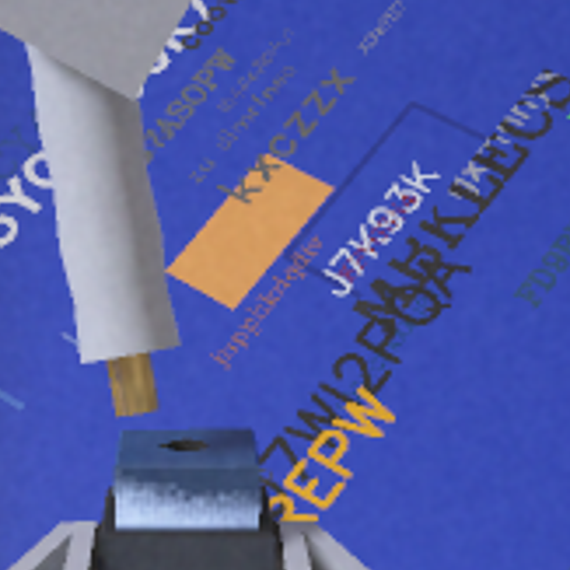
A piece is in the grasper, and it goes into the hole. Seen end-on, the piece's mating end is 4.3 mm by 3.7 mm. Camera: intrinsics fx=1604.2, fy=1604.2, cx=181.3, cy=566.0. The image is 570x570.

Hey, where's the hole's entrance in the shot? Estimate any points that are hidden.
(186, 445)
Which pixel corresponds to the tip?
(141, 413)
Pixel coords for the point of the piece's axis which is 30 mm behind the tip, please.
(86, 99)
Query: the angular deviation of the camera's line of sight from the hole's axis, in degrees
74°
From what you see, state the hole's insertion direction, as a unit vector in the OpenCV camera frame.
[0.01, 0.94, 0.35]
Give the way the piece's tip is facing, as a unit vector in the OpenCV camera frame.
[0.17, 0.98, 0.14]
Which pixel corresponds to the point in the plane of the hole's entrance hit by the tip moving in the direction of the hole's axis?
(142, 458)
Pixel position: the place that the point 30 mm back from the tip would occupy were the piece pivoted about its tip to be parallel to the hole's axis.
(136, 92)
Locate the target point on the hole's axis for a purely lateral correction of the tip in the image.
(186, 400)
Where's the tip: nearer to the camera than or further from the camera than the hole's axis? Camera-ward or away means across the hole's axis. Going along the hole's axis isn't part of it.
Nearer
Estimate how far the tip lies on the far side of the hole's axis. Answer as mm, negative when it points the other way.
-5
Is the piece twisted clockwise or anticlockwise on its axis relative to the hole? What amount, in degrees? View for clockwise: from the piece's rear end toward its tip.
Can't tell exactly from this view: probably between 32° clockwise and 5° anticlockwise. A closer look or another angle would help.
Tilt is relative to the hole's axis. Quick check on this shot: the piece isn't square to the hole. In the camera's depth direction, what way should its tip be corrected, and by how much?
Away from the camera, 12°
